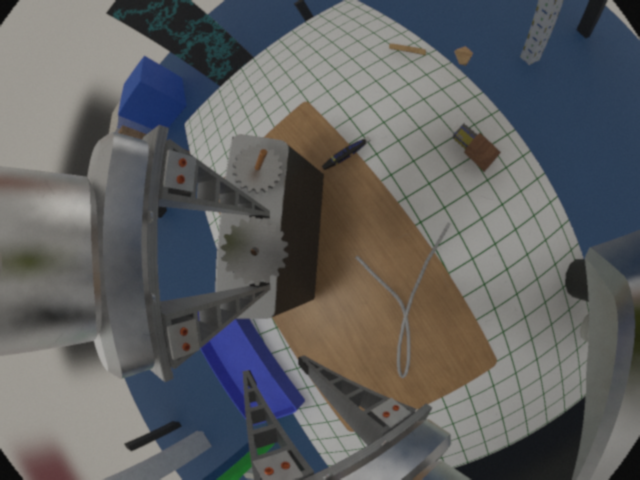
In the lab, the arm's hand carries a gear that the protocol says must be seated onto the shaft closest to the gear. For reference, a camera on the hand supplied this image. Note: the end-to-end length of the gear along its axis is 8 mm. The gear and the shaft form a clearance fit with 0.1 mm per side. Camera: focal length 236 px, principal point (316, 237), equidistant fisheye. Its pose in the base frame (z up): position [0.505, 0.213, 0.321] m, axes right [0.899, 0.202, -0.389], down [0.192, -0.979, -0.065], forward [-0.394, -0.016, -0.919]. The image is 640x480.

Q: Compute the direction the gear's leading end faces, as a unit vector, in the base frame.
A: [-0.68, -0.10, -0.73]
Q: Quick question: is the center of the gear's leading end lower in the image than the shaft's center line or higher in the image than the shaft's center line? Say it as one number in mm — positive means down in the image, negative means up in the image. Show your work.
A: Leading end at (253, 250), shaft at (252, 253)
Gap along the axis ≈ 0.7 mm
Pushed straight on, it lands at (253, 250)
Its miss has a component of 3.1 px up in the image
Scale that way ≈ 1.4 px/mm
Offset = 3.1 / 1.4 = 2.2 mm
=> -2.2
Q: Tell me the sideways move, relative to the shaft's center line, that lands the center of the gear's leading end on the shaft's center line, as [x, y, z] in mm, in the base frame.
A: [0.1, -2.3, 0.2]
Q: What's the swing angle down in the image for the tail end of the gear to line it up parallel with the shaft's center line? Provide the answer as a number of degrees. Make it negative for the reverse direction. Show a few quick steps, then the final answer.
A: Leading end at (253, 250)
10 mm back along its center line: (255, 251)
If it were straight, that would be at (255, 251)
The difference has a component of 0.0 px up in the image
At about 1.49 px/mm, that's 0.0 / 1.49 = 0.0 mm
Its tail end leans asin(0.0 / 10) = 0° that way
=> 0
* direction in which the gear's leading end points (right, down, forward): [-0.35, 0.01, 0.94]
